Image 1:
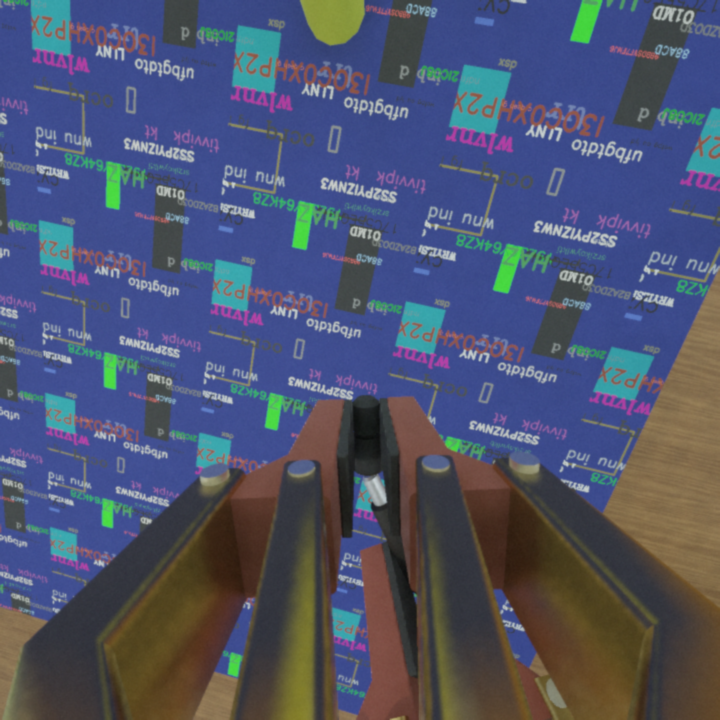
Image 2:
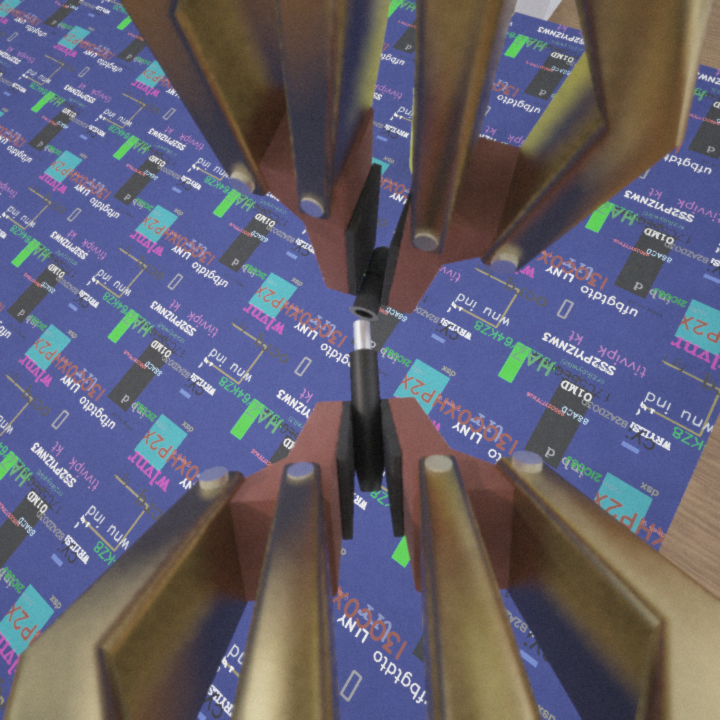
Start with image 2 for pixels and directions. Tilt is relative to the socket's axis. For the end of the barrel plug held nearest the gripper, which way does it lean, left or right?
right
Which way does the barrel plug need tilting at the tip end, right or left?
Right
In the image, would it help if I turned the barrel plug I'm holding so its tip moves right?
Yes
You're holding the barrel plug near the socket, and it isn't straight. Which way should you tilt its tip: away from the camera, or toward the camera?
toward
